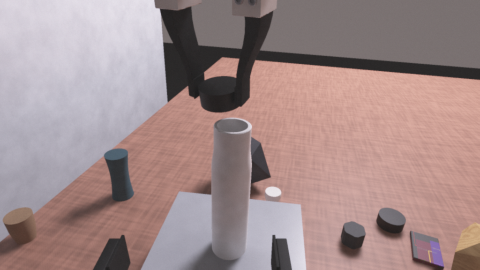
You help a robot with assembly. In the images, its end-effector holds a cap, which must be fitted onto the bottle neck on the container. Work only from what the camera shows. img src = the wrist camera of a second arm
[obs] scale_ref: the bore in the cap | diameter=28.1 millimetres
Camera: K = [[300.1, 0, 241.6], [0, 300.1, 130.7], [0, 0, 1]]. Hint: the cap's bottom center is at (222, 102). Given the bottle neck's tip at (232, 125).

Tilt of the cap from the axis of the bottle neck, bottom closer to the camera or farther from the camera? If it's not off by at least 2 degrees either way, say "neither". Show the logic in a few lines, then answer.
If it were straight, the cap would be seen about 69° from end-on
It's seen about 62° from end-on
Its top leans 69 - 62 = 7° closer to the camera, so its bottom points farther from the camera
Final answer: Farther
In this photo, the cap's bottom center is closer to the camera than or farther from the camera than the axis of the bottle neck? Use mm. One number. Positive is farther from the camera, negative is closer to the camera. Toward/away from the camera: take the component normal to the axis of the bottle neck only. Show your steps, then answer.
Bottom at (222, 102), bottle neck at (232, 125)
Gap along the axis ≈ 11.6 mm
Pushed straight on, it lands at (221, 116)
Its miss has a component of 8.6 px farther from the camera
Scale that way ≈ 0.57 px/mm
Offset = 8.6 / 0.57 = 15.1 mm
Final answer: 15.1
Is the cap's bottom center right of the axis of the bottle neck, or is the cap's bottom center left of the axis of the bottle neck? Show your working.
Bottom at (222, 102), bottle neck at (232, 125)
Gap along the axis ≈ 11.6 mm
Pushed straight on, it lands at (221, 116)
Its miss has a component of 11.0 px left
Scale that way ≈ 1.35 px/mm
Offset = 11.0 / 1.35 = 8.1 mm
Final answer: Left
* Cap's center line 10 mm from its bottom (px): (220, 89)
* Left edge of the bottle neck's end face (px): (214, 124)
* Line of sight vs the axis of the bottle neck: 64 degrees
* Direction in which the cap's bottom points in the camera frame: [0.07, 0.82, 0.56]
